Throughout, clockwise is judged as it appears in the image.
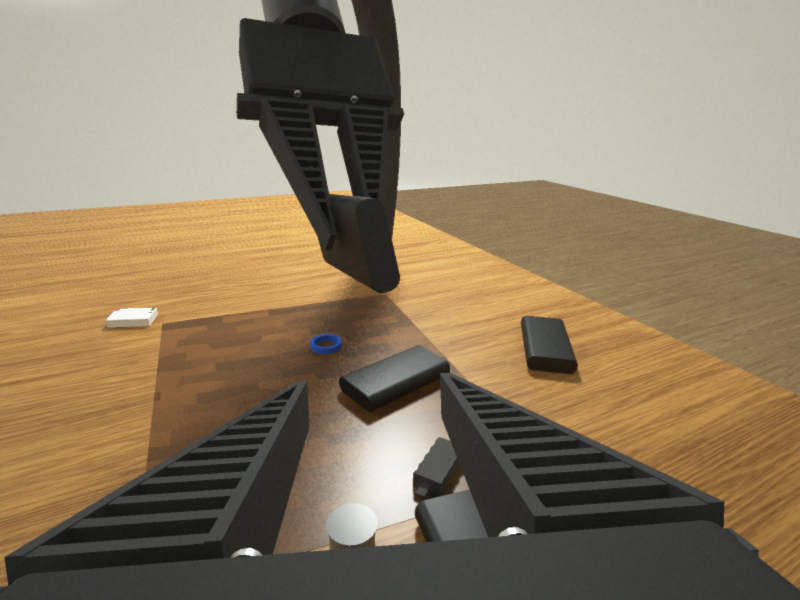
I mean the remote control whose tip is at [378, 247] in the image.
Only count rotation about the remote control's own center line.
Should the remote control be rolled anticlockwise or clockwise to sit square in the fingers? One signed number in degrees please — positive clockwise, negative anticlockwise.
15
